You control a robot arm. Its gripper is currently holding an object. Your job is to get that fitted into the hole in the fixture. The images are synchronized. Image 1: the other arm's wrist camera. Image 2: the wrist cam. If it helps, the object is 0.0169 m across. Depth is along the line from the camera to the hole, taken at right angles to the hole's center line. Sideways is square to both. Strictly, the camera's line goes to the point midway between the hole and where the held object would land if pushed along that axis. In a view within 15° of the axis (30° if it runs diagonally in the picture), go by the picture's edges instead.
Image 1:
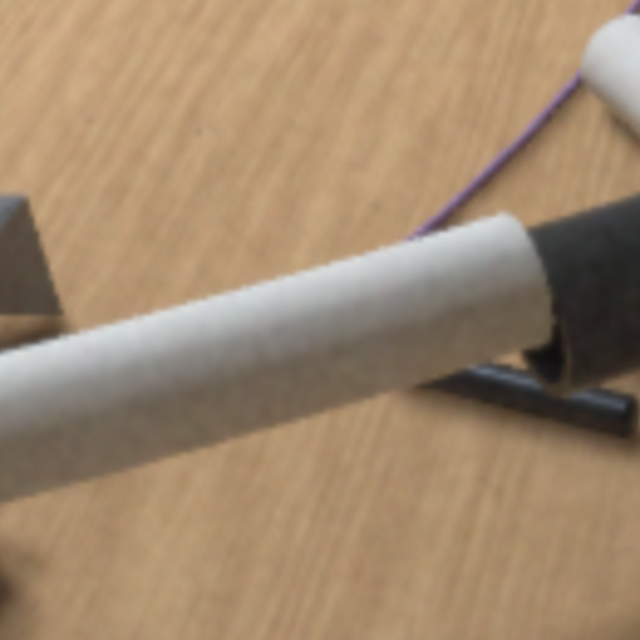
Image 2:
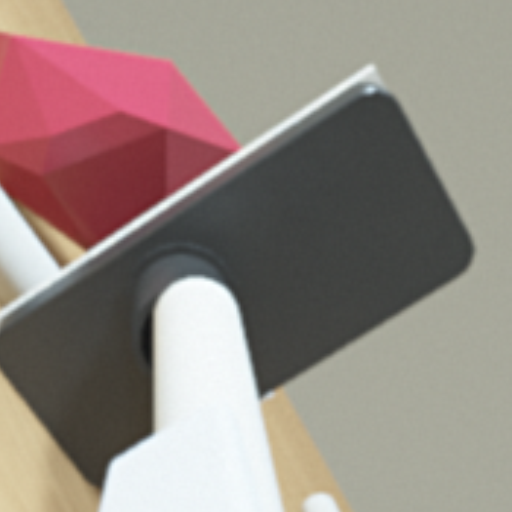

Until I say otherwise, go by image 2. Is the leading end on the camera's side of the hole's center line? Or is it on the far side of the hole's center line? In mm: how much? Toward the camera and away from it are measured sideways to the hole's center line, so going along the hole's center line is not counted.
4.0 mm to the camera's side

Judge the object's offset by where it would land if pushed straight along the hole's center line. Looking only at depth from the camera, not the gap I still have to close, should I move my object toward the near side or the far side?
Toward the far side.

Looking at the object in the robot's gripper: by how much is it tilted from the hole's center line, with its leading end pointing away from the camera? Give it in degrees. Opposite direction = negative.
0
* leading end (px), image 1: (522,278)
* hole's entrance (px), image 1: (532,316)
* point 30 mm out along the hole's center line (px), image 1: (303,386)
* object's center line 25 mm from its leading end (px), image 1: (331,336)
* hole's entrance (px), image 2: (184,340)
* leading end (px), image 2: (196,320)
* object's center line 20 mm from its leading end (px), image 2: (200,351)
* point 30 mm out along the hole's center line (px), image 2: (187,391)
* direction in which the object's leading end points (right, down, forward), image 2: [-0.07, -0.45, 0.89]
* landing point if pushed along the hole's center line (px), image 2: (196,320)
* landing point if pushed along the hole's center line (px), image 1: (523,278)

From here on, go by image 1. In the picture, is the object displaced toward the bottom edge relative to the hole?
No

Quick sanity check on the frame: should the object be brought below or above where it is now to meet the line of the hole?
Below
